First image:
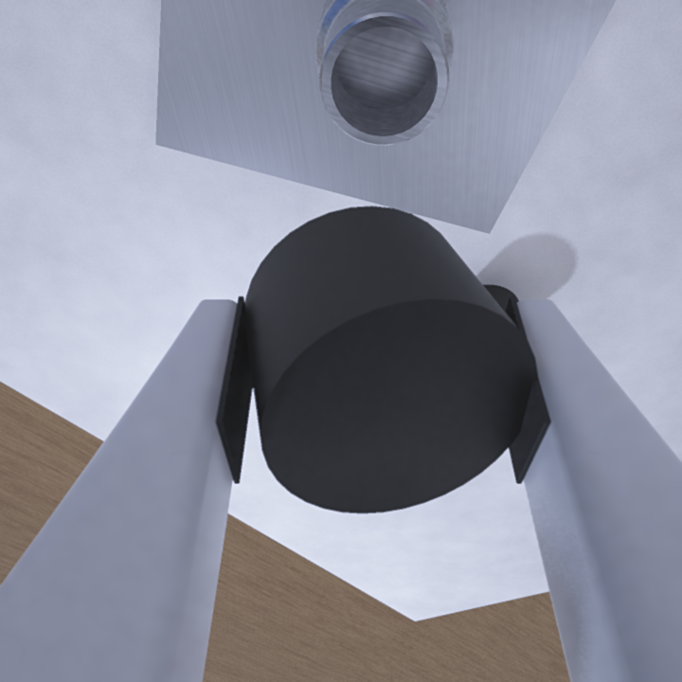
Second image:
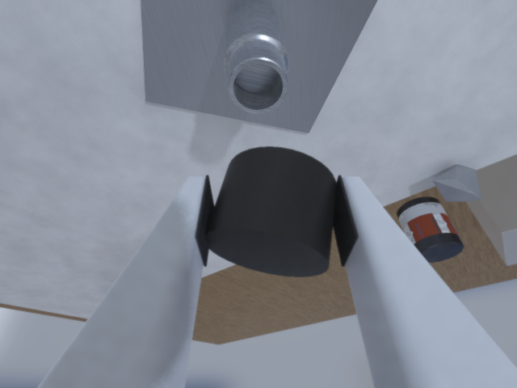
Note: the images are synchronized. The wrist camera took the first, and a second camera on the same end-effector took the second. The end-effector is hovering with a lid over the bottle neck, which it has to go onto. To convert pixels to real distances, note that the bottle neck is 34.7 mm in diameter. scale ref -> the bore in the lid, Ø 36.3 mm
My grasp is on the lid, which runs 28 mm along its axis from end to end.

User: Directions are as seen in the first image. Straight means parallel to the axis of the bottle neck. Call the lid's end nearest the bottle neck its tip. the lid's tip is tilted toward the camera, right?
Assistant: no

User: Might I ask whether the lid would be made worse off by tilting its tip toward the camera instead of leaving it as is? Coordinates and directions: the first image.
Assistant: No

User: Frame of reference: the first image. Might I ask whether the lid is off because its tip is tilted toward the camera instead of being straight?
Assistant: No

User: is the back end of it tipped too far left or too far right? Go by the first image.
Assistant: right

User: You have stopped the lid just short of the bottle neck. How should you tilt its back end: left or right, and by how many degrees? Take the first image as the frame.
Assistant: Left, 15°

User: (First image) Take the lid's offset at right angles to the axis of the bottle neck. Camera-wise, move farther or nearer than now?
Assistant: Nearer

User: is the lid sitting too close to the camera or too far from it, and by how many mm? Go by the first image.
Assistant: too far from the camera, 9.8 mm

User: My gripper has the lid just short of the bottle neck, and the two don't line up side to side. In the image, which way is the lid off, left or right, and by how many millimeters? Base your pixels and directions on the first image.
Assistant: Left, 4.7 mm
